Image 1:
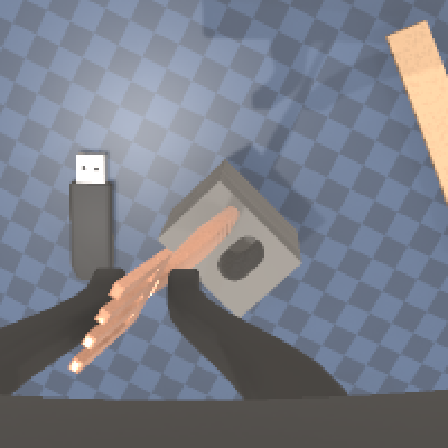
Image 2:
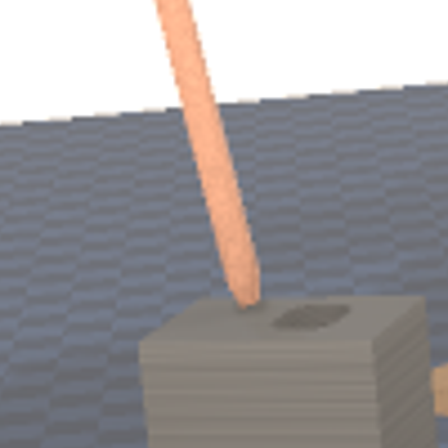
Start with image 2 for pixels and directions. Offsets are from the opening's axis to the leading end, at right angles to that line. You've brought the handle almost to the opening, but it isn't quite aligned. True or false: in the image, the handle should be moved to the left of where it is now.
False

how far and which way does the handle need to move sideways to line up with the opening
10.5 mm right

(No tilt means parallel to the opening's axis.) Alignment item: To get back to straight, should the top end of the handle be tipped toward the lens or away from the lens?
The top end should be tipped 4° toward the lens.

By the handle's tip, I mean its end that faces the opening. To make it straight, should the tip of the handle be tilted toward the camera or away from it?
The tip should be tilted 4° away from the camera.

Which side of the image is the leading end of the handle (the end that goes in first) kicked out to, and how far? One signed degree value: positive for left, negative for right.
-9°

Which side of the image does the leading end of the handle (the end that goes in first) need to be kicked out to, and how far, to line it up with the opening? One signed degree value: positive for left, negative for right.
9°

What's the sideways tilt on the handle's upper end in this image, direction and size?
Left, 9°

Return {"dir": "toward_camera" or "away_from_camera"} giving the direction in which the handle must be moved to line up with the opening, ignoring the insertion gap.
{"dir": "toward_camera"}
